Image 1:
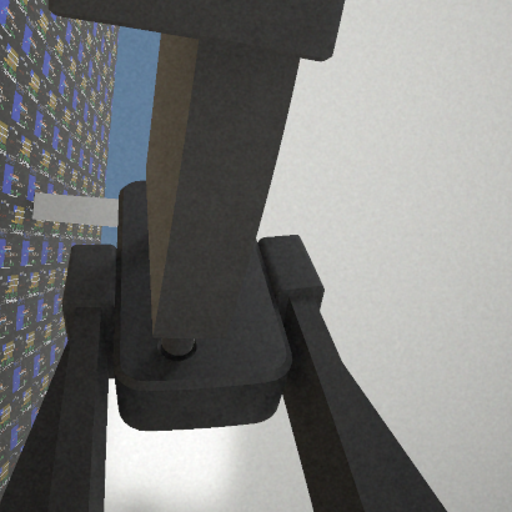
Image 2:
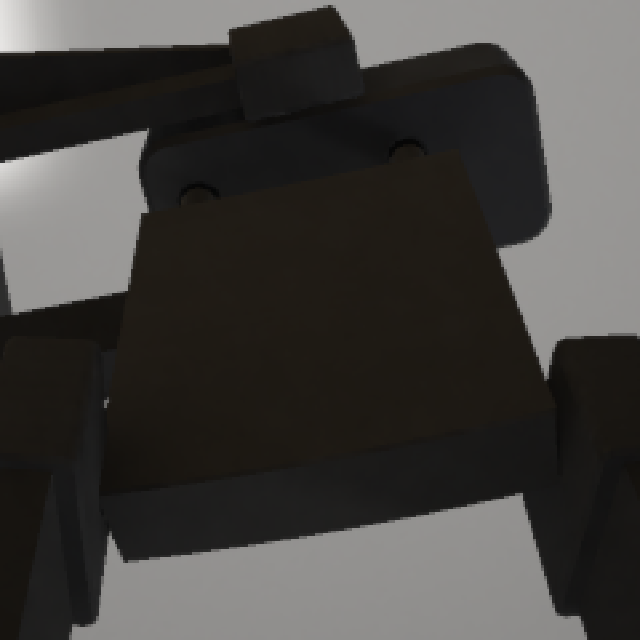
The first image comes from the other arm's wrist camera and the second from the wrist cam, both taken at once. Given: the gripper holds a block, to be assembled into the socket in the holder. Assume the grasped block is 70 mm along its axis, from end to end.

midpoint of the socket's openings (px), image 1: (171, 281)
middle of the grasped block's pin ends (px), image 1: (171, 279)
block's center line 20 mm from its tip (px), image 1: (185, 199)
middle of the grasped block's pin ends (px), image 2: (302, 180)
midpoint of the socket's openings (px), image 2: (302, 179)
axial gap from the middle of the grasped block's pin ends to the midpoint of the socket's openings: 0.0006 m
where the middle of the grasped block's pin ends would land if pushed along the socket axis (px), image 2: (302, 179)
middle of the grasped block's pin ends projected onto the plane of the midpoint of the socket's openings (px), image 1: (171, 281)

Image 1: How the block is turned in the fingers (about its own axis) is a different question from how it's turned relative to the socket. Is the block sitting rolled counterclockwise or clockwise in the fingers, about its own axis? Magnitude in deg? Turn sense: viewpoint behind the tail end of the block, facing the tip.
13.9° counterclockwise

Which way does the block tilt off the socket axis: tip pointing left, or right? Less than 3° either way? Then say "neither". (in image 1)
left
